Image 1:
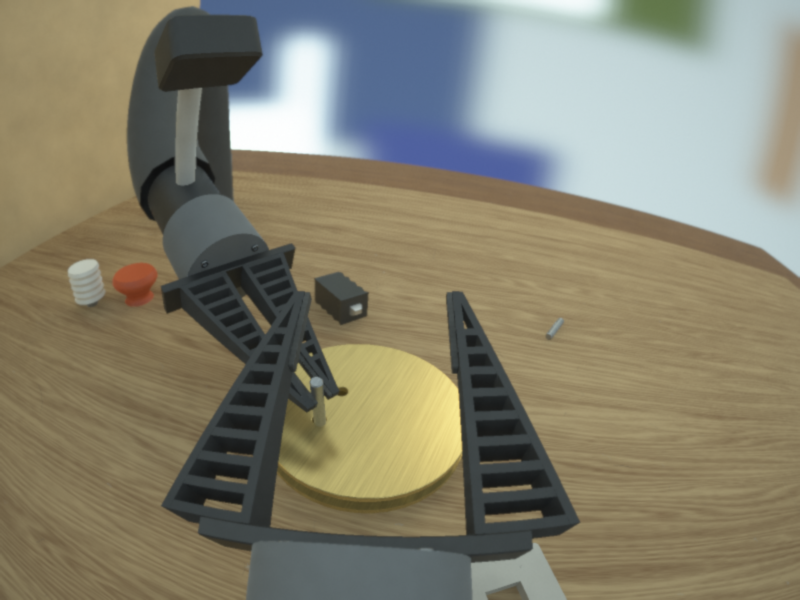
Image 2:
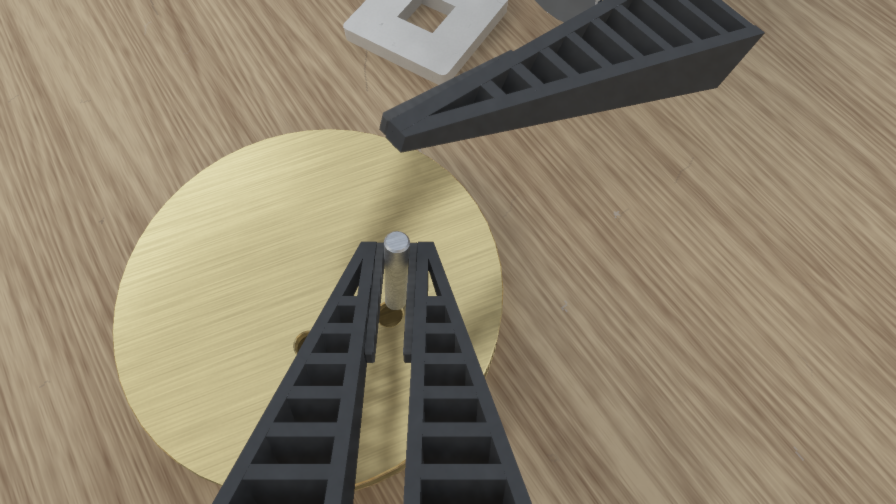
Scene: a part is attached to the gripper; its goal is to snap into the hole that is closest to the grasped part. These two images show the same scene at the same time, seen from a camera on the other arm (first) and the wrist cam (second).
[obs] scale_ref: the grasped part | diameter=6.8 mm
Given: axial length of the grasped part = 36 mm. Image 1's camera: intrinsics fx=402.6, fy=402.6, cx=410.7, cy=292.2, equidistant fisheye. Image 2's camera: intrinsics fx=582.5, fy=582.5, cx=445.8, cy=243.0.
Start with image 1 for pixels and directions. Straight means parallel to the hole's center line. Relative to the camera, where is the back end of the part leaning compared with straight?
Toward the camera
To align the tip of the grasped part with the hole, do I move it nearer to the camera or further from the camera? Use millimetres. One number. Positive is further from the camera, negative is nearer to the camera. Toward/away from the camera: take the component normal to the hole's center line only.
+4.1
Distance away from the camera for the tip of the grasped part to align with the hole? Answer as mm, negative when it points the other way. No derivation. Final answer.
+4.1
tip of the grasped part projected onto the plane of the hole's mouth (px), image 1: (320, 424)
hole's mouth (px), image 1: (319, 419)
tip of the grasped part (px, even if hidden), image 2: (395, 301)
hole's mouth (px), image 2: (389, 314)
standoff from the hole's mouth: 2.0 mm
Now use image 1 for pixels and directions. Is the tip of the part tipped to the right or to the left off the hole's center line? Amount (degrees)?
right, 2°
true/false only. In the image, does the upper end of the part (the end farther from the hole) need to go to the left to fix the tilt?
false
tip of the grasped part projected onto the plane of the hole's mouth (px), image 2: (396, 303)
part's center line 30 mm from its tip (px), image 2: (396, 252)
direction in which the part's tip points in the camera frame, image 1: [-0.11, 0.79, 0.61]
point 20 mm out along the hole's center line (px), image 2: (381, 291)
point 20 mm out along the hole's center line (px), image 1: (317, 394)
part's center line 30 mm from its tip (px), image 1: (316, 389)
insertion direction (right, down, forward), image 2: [0.02, 0.44, 0.90]
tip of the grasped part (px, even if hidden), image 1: (320, 422)
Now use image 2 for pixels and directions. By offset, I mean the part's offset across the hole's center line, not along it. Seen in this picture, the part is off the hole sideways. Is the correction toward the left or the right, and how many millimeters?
Toward the left, 3.0 mm
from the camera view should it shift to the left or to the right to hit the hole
to the left
